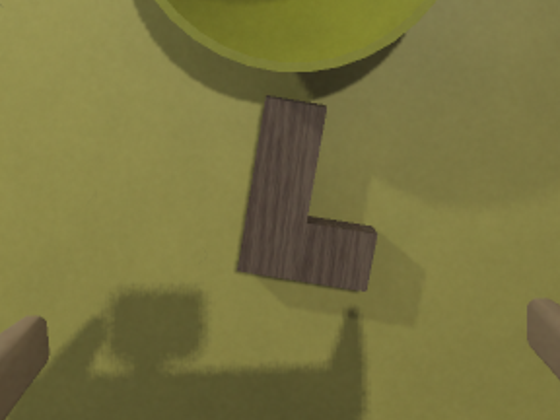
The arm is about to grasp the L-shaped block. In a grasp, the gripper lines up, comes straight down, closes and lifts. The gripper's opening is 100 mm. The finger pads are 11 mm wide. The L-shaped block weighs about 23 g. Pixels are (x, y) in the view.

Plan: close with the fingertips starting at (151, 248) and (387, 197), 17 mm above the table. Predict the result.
The fingers miss it, and close on air.
